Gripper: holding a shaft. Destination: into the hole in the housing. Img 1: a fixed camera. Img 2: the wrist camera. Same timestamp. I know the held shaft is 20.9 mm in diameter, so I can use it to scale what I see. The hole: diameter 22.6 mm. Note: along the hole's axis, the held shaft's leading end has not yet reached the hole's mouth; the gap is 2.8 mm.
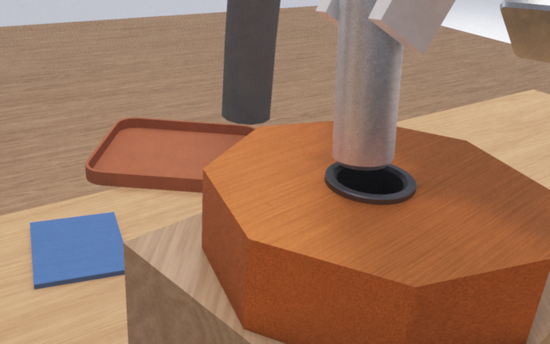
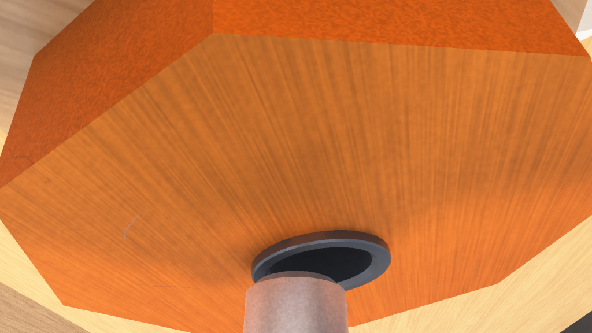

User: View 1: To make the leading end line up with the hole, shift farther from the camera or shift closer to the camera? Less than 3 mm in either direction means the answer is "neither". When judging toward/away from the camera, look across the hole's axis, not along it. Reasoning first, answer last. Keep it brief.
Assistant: View 1: leading end at [362, 162], hole at [370, 177]
View 2: leading end at [295, 286], hole at [322, 272]
Let g be the gap along the axis, d the offset away from view 1's camera, and s the offset to the right in view 1
s ≈ -3.4 mm
In view 1 it looks 4.7 mm out along the axis: 0.91 g + 0.42 d = 4.7
In view 2 it looks 2.0 mm out along the axis: 0.93 g - 0.28 d - 0.24 s = 2.0
Solving: g = 2.8 mm, d = 5.1 mm
=> Closer

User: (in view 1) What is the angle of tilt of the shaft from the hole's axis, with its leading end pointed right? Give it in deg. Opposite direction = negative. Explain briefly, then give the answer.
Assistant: Leading end at [362, 162]
50 mm back along its center line: [372, 11]
If it were straight, that would be at [384, 13]
The difference has a component of 12.3 px left
At about 3.26 px/mm, that's 12.3 / 3.26 = 3.8 mm
Its rear end leans asin(3.8 / 50) = 4° that way, so its leading end points right
=> +4

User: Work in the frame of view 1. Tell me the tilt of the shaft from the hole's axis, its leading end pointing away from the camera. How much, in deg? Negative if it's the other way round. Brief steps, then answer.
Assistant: Leading end at [362, 162]
50 mm back along its center line: [372, 11]
If it were straight, that would be at [384, 13]
The difference has a component of 2.2 px farther from the camera
At about 0.57 px/mm, that's 2.2 / 0.57 = 3.9 mm
Its rear end leans asin(3.9 / 50) = 4° that way, so its leading end points closer to the camera
=> -4
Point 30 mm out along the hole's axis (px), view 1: [383, 91]
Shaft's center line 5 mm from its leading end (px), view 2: [295, 309]
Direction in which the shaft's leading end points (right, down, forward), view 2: [0.00, -0.82, 0.58]
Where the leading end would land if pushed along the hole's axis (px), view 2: [294, 273]
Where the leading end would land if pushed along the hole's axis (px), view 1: [361, 169]

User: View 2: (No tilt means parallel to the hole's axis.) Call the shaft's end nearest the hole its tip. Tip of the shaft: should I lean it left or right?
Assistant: Left.
